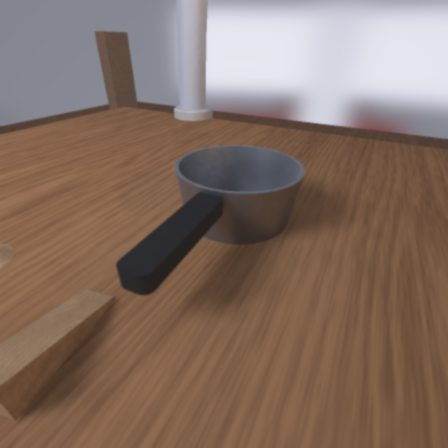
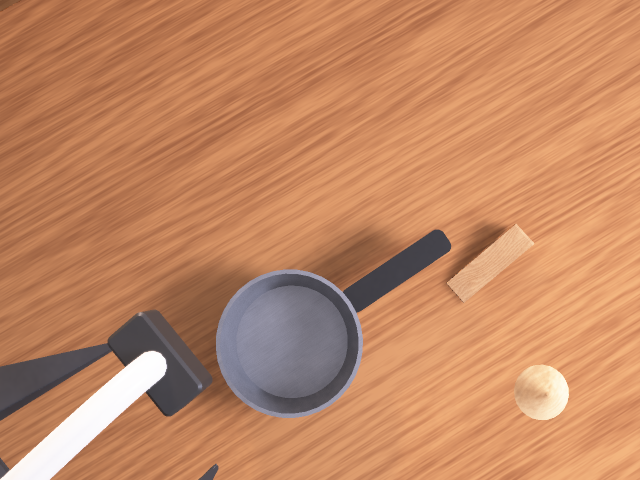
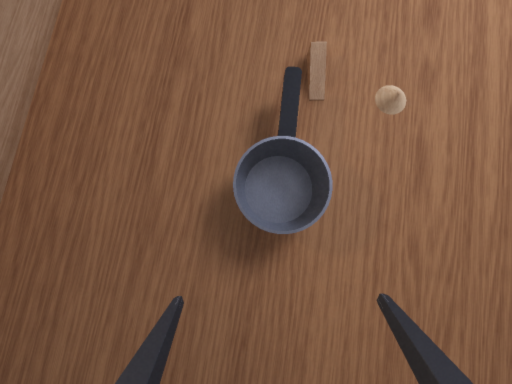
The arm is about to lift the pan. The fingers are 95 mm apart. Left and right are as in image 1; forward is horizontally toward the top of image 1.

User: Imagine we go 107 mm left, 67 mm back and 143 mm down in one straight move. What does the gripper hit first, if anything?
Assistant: Nothing
